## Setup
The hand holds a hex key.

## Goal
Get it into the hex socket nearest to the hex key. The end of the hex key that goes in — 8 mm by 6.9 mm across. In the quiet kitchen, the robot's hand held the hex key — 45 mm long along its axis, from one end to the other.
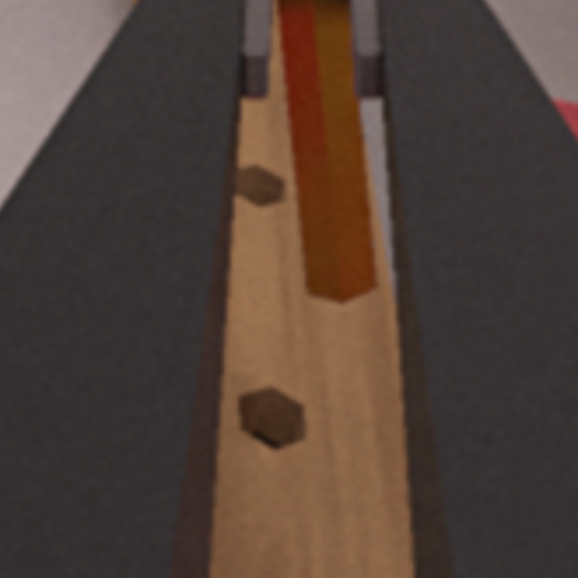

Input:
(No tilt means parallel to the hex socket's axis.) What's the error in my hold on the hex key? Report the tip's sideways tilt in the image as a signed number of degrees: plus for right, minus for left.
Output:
21°
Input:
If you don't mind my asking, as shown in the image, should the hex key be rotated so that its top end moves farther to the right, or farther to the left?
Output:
Its top end should move 21° farther to the right.
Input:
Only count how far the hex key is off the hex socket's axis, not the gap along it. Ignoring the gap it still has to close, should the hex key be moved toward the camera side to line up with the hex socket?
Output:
No
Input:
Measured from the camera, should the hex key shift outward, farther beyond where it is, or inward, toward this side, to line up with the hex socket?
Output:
Outward
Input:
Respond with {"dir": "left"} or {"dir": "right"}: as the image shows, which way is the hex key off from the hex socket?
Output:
{"dir": "right"}
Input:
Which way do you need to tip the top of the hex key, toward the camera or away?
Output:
toward
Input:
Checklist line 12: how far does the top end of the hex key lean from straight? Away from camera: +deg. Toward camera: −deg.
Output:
3°
